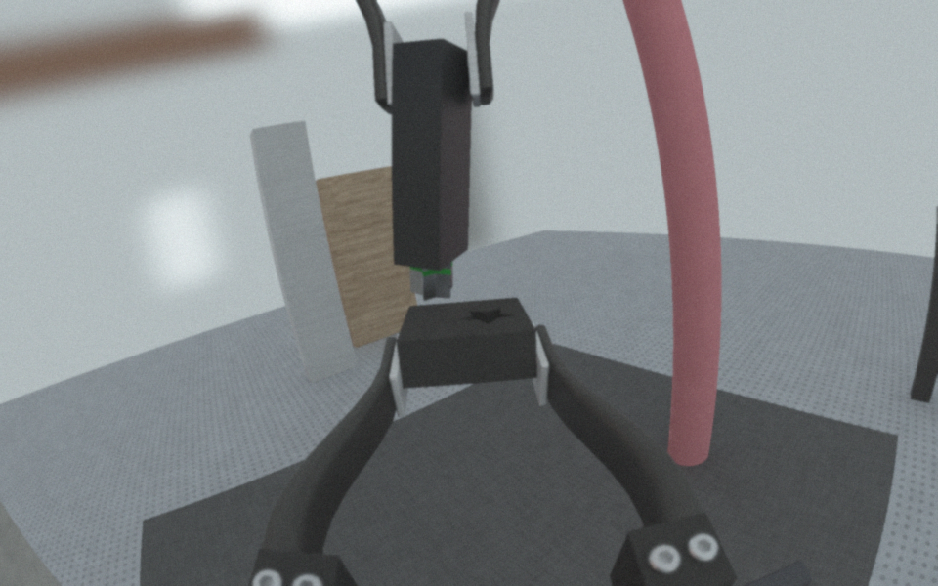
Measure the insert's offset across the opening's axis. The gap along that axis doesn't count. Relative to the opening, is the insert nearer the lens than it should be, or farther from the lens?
Nearer
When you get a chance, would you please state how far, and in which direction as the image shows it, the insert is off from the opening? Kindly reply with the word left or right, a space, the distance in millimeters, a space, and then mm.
left 17 mm
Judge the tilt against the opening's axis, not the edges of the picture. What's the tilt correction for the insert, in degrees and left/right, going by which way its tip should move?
5.2° right
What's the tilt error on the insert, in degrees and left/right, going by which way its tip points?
5.2° left
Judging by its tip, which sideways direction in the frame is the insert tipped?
Left
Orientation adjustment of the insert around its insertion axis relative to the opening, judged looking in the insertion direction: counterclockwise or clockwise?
counterclockwise
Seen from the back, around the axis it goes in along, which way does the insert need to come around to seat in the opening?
Counterclockwise
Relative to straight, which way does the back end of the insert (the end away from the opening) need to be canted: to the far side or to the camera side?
Far side
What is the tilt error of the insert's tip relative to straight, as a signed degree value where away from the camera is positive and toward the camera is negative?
+8.2°
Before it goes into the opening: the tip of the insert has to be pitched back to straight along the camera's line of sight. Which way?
Toward the lens
